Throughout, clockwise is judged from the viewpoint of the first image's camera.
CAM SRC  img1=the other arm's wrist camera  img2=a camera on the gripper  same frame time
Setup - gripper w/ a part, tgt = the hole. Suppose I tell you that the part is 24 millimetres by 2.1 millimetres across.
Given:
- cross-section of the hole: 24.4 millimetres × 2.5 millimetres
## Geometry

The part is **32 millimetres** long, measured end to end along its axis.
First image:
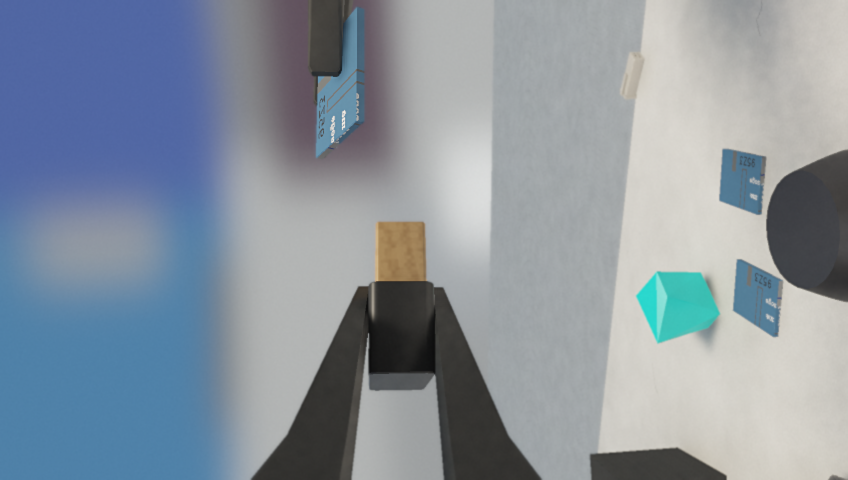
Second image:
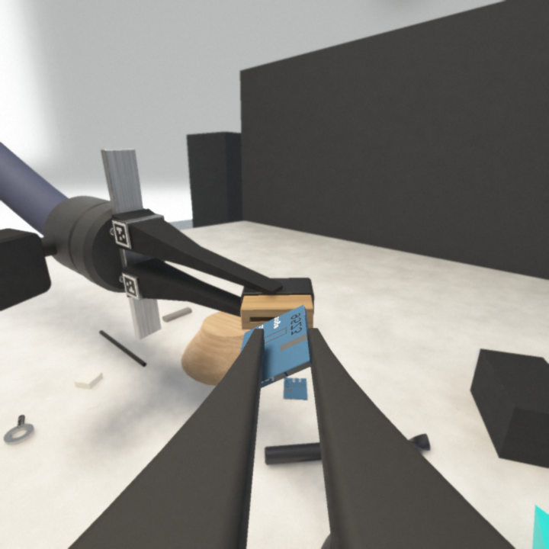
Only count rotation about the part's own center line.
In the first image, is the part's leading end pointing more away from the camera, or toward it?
toward
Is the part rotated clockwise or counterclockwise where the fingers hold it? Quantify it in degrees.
clockwise, 28 degrees
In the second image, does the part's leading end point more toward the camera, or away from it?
away
